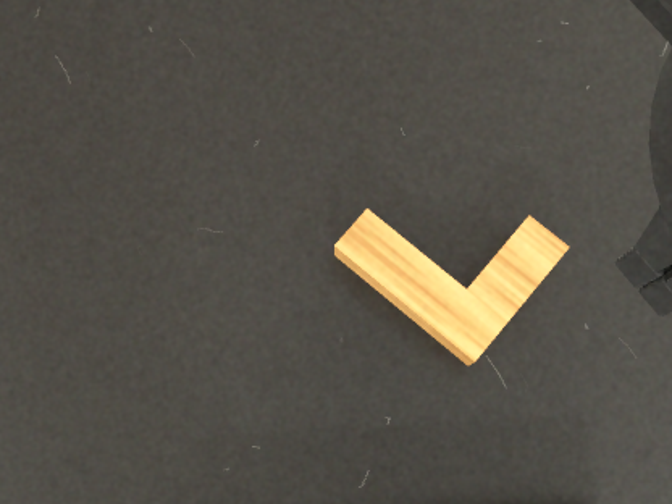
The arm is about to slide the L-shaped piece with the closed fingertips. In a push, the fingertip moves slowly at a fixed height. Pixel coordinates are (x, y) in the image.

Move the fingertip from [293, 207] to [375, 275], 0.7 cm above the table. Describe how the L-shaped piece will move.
It slides, and turns counterclockwise by about 10° (seen from above).
